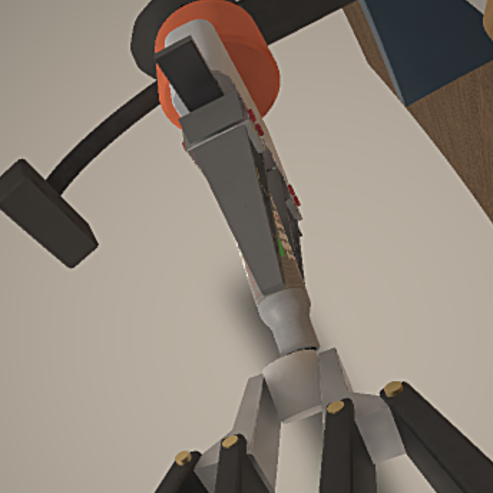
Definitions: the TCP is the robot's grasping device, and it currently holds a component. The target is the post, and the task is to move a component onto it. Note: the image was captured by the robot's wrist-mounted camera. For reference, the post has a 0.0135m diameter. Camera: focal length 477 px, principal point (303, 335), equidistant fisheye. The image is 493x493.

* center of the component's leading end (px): (288, 361)
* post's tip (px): (301, 353)
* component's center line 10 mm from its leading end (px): (299, 388)
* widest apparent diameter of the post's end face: 40 px
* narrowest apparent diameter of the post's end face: 9 px
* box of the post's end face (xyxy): [282, 345, 320, 361]
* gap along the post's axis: 1.1 mm
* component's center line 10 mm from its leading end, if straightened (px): (298, 389)
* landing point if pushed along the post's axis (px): (287, 358)
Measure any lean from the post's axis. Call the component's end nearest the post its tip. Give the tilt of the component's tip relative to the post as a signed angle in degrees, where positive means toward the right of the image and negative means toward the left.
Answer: -2°
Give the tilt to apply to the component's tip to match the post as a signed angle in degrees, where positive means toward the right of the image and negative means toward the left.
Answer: +2°
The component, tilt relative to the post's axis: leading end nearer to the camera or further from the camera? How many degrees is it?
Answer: 0 deg
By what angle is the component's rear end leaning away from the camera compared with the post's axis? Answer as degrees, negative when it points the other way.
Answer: 0
